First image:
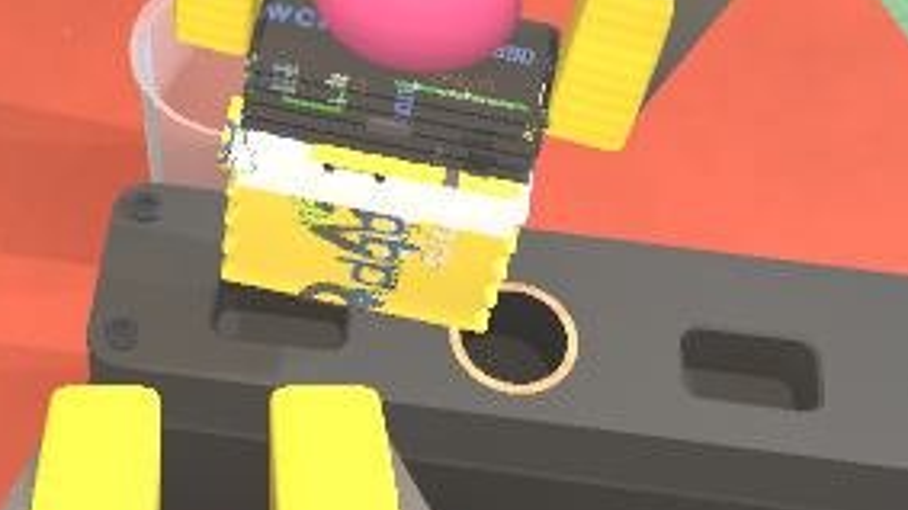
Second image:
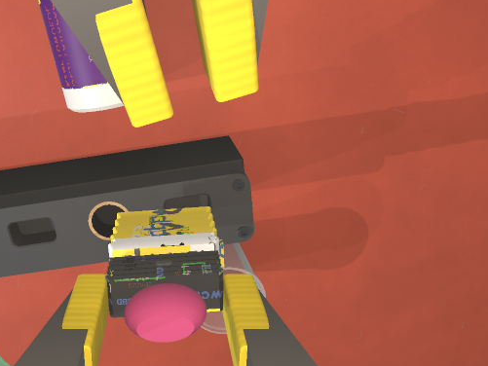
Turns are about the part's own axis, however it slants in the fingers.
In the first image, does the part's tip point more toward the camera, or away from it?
away
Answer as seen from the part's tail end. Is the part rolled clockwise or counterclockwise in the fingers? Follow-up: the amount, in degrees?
counterclockwise, 4 degrees
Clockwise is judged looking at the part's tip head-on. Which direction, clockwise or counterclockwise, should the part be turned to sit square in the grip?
counterclockwise
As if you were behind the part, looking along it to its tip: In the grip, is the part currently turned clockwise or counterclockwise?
counterclockwise
